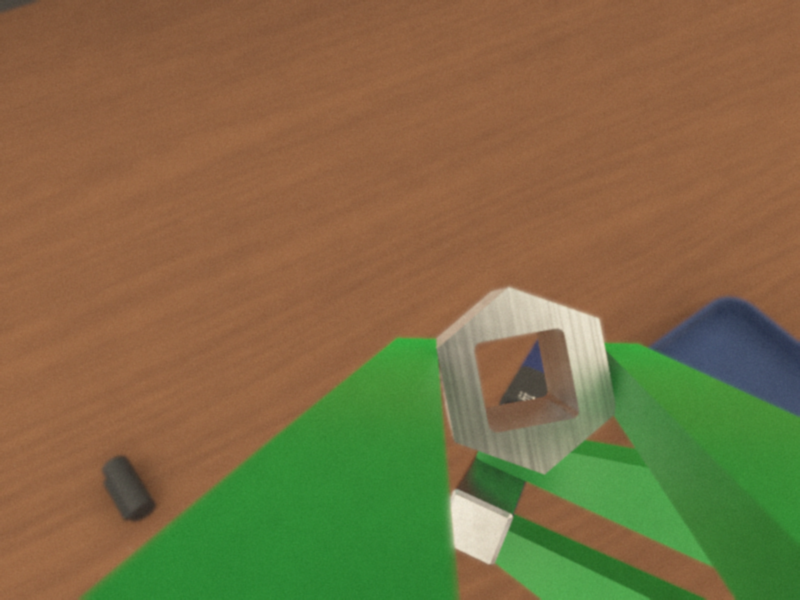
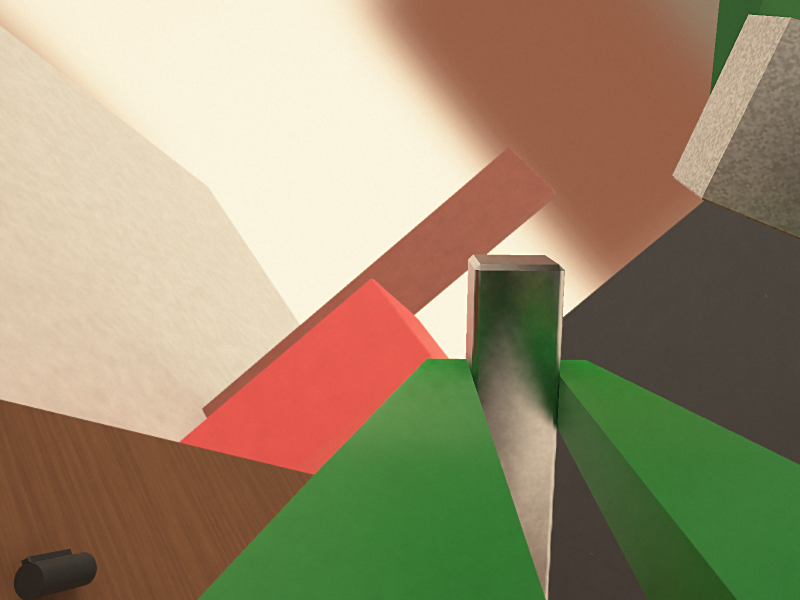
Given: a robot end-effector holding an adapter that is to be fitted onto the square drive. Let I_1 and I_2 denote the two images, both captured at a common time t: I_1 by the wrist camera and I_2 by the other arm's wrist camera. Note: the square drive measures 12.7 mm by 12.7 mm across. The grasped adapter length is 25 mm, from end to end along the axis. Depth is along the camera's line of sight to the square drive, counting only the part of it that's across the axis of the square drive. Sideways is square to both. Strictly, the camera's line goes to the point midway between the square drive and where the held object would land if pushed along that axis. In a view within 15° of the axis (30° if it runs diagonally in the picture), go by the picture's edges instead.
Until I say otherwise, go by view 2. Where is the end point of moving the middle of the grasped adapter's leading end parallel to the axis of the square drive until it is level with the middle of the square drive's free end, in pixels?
(752, 257)
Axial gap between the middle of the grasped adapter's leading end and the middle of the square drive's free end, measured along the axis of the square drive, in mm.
7.1 mm
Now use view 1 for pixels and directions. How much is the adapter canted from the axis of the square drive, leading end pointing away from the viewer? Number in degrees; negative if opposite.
19
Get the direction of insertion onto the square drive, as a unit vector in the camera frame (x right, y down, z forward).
[0.33, -0.19, 0.93]
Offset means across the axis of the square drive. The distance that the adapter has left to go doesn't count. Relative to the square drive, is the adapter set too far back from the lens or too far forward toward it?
Too far forward toward the lens, 36.2 mm.
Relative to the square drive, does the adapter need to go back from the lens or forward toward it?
Back from the lens, 36.2 mm.
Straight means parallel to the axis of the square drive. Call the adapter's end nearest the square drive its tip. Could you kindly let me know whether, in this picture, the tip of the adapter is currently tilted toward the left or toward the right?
The tip is tilted toward the left.
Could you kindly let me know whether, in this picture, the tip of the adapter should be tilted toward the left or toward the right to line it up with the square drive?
The tip should be tilted toward the right.
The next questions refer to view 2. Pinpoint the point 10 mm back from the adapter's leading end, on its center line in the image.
(790, 148)
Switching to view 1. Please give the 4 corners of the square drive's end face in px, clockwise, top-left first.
(455, 494), (508, 518), (489, 564), (439, 540)
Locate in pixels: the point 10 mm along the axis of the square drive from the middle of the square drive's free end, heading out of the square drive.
(460, 555)
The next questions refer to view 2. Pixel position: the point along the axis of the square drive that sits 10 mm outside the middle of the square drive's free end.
(516, 190)
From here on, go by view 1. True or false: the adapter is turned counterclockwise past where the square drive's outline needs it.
True
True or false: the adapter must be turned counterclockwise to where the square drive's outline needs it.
False
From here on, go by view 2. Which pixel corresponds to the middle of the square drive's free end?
(514, 259)
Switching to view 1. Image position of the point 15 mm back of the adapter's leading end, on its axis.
(516, 374)
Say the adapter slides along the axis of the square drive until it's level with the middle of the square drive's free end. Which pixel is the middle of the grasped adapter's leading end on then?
(512, 355)
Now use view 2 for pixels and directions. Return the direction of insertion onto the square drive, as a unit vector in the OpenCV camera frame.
[-0.01, 0.98, 0.18]
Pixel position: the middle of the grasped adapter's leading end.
(756, 211)
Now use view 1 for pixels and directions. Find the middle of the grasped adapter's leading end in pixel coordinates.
(505, 366)
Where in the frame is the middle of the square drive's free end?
(472, 529)
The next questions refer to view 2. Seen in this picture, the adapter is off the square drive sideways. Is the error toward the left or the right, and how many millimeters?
Toward the right, 34.0 mm
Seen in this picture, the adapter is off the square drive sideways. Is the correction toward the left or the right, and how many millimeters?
Toward the left, 34.0 mm
